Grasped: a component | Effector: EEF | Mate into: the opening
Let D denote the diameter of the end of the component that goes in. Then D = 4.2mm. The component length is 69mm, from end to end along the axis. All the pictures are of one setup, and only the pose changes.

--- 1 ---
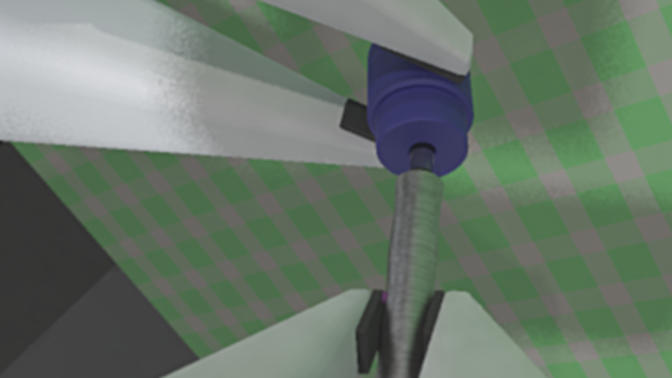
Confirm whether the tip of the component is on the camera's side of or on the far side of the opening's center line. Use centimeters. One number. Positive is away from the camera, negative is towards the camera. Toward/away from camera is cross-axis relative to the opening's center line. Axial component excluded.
0.00
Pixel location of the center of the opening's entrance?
x=422, y=151

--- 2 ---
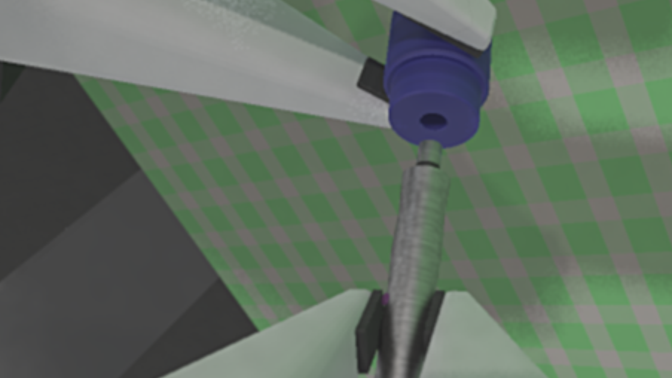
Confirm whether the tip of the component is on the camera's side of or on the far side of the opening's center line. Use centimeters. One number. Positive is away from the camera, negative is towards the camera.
-0.14
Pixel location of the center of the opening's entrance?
x=433, y=122

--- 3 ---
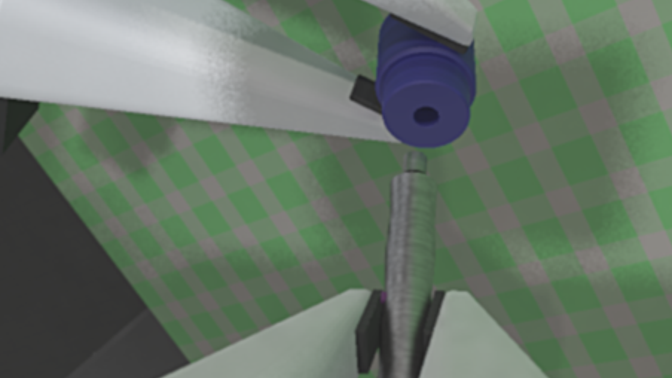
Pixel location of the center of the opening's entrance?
x=426, y=117
